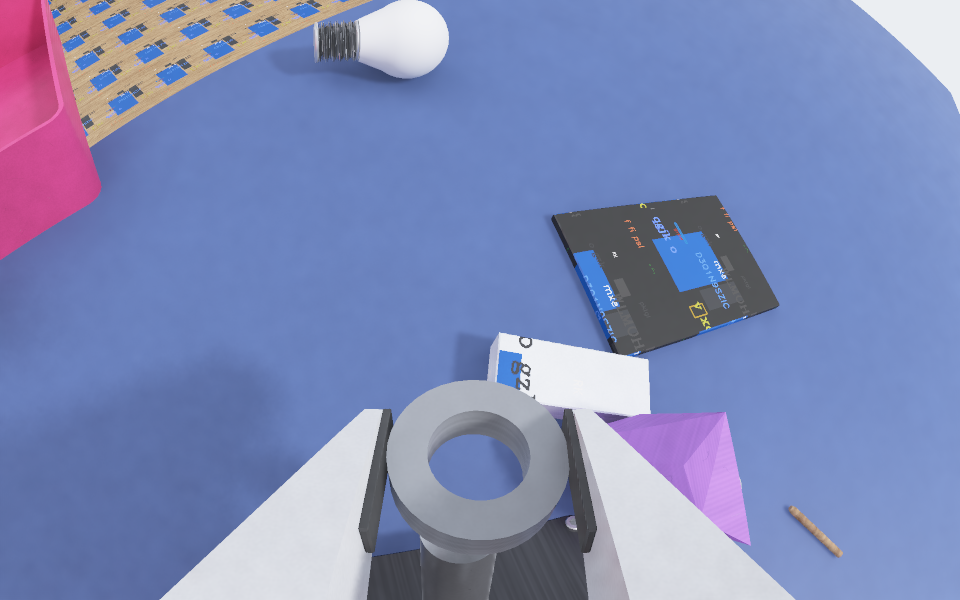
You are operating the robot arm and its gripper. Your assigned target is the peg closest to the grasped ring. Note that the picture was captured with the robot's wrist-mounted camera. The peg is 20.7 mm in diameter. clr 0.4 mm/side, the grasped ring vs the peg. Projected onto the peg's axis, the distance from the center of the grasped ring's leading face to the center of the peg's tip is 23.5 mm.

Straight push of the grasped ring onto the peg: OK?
No. Swing the grasped ring's back end 15 degrees away from the viewer, pivoting on its leading end. Shift the grasped ring 3 mm to the left and 1 mm away from the viewer. Then slide it straight on.

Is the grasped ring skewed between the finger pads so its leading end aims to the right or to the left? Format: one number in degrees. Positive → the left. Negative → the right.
5
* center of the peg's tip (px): [459, 530]
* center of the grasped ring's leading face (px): [475, 474]
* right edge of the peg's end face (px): [499, 533]
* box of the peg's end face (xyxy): [419, 500, 499, 563]
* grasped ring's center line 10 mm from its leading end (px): [479, 454]
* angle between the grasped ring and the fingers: 75 degrees
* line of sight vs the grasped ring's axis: 26 degrees
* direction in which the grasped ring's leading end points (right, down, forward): [-0.08, 0.72, 0.69]
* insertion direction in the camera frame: [-0.06, 0.88, 0.48]
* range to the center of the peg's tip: 13.5 cm
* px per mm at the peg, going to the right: 3.9
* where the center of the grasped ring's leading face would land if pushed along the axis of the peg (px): [469, 533]
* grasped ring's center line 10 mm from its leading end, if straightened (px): [478, 444]
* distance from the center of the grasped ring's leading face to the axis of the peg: 3 mm
